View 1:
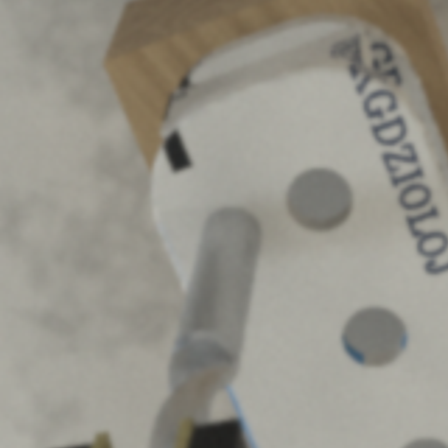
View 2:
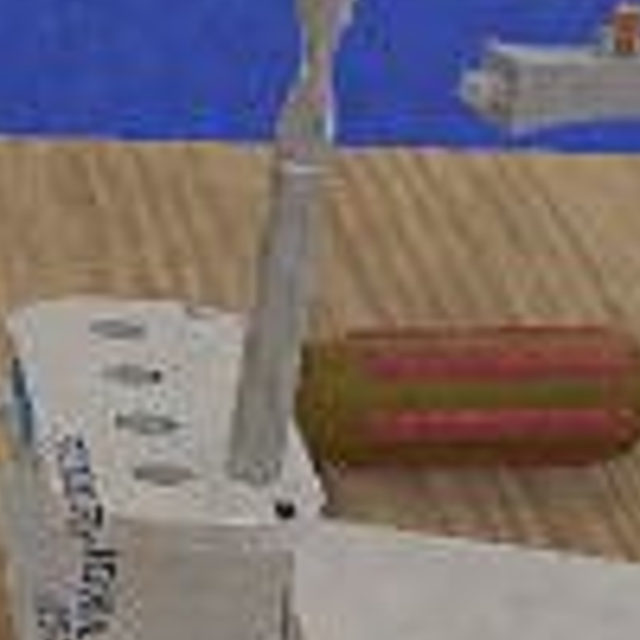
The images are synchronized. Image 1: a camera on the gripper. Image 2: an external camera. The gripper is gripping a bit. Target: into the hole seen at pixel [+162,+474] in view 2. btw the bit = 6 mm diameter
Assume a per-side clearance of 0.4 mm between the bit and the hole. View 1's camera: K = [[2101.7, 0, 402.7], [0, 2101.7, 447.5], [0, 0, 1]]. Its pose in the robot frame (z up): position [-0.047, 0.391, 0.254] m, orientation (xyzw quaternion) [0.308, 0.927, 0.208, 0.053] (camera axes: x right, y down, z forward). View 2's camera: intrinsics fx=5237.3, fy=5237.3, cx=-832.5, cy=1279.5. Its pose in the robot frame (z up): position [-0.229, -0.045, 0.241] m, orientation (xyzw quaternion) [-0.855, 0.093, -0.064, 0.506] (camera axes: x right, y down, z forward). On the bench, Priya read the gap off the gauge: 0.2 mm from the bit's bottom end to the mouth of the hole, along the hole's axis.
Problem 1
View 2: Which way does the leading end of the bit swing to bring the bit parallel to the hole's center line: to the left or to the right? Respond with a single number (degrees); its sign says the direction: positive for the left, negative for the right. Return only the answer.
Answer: -2
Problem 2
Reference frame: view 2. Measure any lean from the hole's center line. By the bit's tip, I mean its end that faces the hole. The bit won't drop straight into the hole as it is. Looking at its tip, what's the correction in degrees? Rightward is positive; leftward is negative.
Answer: +2°
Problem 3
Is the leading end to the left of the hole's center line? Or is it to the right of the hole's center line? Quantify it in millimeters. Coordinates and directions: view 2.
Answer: Right, 9.3 mm
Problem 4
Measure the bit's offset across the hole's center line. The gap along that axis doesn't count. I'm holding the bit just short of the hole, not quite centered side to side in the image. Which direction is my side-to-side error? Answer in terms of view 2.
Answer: Rightward.
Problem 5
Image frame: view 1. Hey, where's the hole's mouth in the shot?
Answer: [319, 199]
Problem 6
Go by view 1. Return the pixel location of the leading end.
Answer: [232, 233]
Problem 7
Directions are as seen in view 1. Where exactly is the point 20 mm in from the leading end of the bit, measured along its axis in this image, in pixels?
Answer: [217, 305]
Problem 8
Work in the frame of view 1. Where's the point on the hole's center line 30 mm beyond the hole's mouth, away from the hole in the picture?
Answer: [317, 306]
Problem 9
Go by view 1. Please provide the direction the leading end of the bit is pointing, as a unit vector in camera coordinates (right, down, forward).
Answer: [0.00, -0.42, 0.91]
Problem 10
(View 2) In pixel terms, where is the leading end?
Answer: [253, 474]
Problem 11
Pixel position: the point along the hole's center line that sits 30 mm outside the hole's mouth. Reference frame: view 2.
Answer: [193, 196]
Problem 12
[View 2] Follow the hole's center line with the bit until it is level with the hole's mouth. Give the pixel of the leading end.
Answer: [252, 476]
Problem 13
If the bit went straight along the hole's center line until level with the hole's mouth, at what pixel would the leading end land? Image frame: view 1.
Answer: [232, 232]
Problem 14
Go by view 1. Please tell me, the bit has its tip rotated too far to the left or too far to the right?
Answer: Too far to the right.
